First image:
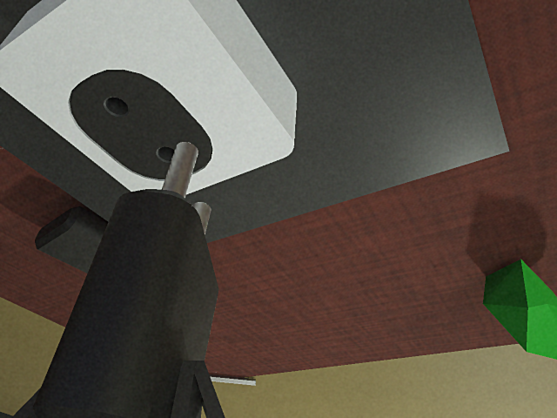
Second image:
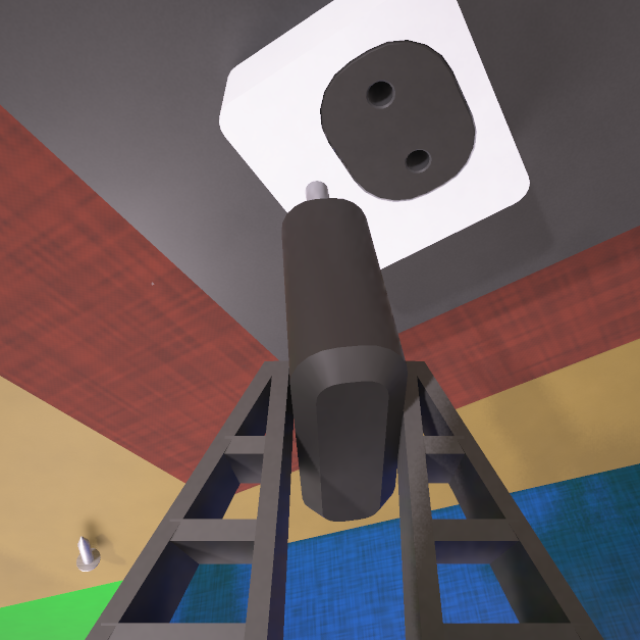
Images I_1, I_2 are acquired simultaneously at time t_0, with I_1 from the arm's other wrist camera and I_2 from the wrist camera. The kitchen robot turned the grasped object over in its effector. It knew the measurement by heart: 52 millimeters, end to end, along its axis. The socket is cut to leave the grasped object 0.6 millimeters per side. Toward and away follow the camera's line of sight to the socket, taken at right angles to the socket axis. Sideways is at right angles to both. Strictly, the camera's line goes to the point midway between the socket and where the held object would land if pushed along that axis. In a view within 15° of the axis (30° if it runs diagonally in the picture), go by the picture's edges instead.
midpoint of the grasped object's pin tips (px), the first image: (195, 179)
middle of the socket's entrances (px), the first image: (143, 132)
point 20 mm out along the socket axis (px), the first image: (122, 189)
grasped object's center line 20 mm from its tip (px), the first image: (172, 261)
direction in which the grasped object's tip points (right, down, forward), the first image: [0.11, -0.80, 0.59]
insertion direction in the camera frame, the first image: [0.07, -0.78, 0.62]
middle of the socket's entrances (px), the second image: (400, 129)
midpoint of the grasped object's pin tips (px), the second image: (318, 230)
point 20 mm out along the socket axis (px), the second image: (415, 175)
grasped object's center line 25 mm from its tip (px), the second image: (330, 315)
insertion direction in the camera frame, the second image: [-0.08, -0.67, 0.74]
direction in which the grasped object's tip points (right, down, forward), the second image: [-0.12, -0.64, 0.76]
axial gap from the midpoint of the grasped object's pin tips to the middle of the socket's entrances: 24.1 mm
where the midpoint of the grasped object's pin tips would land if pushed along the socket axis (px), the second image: (313, 170)
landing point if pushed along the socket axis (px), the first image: (213, 106)

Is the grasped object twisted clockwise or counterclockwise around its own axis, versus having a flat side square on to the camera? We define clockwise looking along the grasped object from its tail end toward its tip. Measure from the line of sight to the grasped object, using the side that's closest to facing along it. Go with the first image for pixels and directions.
counterclockwise

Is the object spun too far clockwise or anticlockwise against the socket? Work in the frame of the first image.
clockwise

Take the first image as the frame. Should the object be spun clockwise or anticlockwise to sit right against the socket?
anticlockwise

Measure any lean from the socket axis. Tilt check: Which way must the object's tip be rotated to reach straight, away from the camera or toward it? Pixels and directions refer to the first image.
The tip must be rotated 2° away from the camera.

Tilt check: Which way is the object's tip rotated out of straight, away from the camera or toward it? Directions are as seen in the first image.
The tip is rotated 2° toward the camera.

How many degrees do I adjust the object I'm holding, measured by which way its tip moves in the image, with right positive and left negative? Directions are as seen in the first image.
-2°

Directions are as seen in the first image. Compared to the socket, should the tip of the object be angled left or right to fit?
Left.

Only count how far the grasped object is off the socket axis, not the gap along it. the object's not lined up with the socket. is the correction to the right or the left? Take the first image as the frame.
to the left

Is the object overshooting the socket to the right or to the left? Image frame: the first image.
right

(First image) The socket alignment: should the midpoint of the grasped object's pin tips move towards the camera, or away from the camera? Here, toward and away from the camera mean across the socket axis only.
away

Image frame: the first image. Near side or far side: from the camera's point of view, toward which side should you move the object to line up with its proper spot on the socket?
Far side

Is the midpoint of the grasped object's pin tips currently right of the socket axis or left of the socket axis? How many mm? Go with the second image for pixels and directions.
21.3 mm left

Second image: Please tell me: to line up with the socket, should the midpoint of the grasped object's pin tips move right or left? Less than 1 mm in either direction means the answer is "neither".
right
